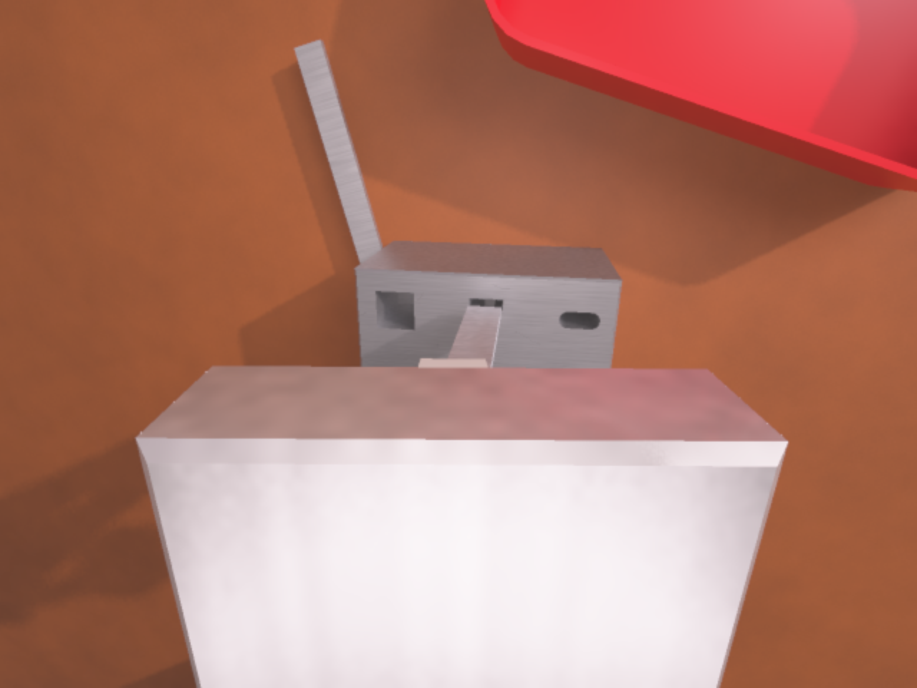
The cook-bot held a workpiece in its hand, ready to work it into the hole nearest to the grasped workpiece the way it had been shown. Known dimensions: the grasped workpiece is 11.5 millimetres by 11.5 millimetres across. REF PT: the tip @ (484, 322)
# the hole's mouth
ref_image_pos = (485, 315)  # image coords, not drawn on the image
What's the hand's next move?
It's lined up and straight, so push it straight in.
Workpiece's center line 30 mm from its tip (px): (475, 355)
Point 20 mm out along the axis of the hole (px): (479, 335)
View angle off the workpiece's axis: 20°
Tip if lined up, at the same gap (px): (483, 322)
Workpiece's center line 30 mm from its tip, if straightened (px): (474, 355)
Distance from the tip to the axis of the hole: 0.2 mm
